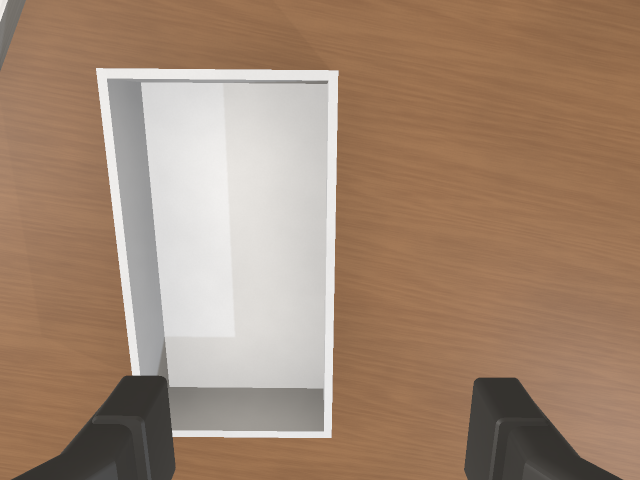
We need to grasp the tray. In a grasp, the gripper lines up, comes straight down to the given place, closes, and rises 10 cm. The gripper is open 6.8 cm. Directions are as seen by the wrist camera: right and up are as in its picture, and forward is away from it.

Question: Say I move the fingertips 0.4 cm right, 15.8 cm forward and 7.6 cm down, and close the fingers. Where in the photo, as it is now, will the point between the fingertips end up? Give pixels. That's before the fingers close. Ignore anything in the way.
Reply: (326, 449)

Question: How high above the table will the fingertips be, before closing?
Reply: 2.5 cm

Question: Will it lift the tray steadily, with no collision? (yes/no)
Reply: no

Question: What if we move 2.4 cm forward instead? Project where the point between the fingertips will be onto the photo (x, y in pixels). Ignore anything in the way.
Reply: (320, 391)

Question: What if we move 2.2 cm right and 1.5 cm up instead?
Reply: (417, 358)

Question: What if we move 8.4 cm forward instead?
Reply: (320, 344)
